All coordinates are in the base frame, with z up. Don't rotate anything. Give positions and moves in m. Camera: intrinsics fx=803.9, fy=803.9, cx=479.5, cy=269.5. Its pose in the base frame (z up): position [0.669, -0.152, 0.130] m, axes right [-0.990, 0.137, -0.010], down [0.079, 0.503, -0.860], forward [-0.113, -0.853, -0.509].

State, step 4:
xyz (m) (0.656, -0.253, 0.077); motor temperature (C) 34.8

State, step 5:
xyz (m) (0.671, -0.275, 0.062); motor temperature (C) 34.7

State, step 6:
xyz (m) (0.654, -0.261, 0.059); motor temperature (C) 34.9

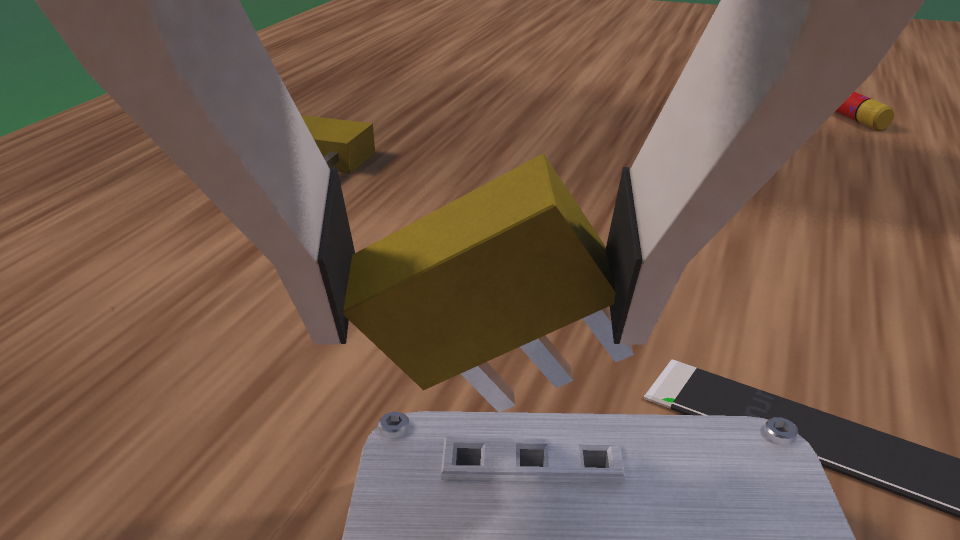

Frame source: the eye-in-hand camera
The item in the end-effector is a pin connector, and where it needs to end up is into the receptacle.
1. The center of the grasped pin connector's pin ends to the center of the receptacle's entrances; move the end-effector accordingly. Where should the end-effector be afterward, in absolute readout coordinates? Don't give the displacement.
(0.660, -0.258, 0.043)

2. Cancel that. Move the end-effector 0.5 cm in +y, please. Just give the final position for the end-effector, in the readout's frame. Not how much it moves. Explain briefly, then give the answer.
Now at (0.654, -0.261, 0.059)
Move by (0.000, 0.005, 0.000)
x: 0.654 + 0.000 = 0.654
y: -0.261 + 0.005 = -0.256
z: 0.059 + 0.000 = 0.059
So: (0.654, -0.256, 0.059)

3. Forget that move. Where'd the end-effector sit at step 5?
(0.671, -0.275, 0.062)
